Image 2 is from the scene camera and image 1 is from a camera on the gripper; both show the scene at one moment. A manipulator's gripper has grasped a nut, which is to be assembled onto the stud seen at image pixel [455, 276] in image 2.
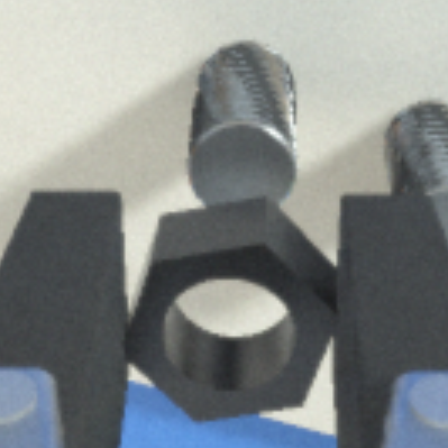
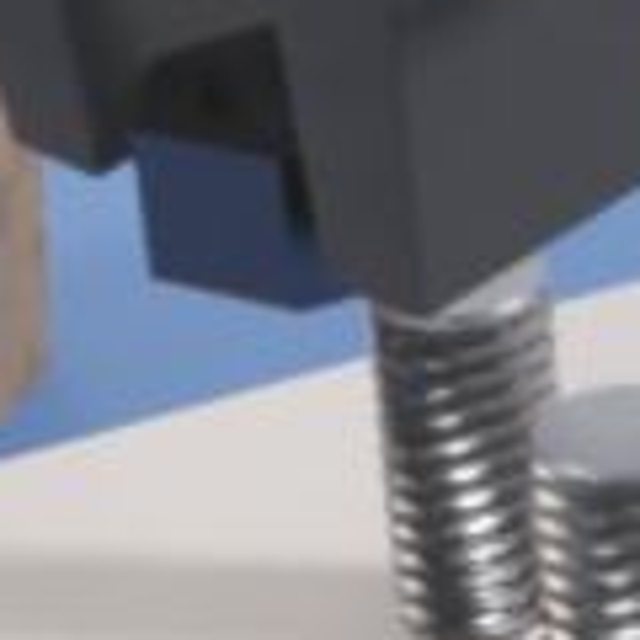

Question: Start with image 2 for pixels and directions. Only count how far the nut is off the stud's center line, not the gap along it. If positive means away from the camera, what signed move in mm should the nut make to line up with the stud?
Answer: +4.7 mm
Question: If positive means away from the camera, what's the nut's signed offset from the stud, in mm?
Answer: -4.7 mm
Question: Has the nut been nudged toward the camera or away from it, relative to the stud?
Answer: Toward it
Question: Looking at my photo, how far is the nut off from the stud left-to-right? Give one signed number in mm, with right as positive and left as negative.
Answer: -6.8 mm
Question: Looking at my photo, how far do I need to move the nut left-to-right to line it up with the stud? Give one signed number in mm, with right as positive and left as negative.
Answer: +6.8 mm
